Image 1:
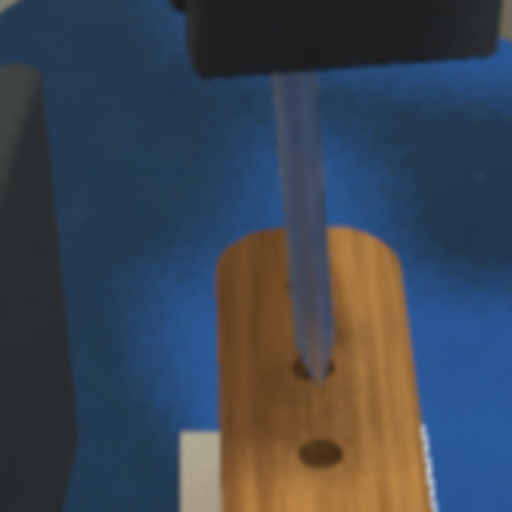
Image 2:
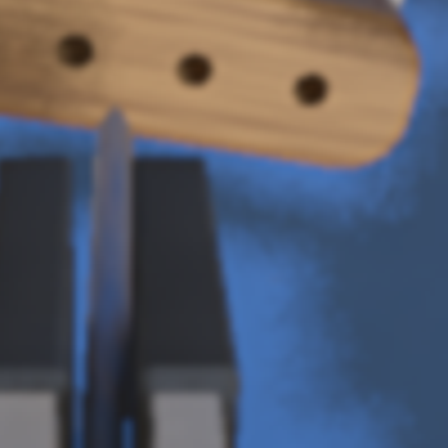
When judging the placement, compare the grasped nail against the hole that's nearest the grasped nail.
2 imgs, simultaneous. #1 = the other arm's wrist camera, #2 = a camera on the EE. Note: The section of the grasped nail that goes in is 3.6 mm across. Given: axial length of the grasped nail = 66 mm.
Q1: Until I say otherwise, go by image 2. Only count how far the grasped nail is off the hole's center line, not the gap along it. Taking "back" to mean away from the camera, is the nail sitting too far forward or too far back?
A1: too far back
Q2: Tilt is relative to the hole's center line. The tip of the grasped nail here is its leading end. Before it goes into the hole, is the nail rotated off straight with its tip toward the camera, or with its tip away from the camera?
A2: It's rotated with its tip toward the camera.
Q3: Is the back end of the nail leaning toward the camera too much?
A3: No
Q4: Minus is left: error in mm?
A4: 4.1 mm
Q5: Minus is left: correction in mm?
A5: -4.1 mm
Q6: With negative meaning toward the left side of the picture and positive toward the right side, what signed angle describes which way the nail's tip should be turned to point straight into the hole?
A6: -2°
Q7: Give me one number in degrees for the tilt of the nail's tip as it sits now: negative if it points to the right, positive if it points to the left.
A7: -2°
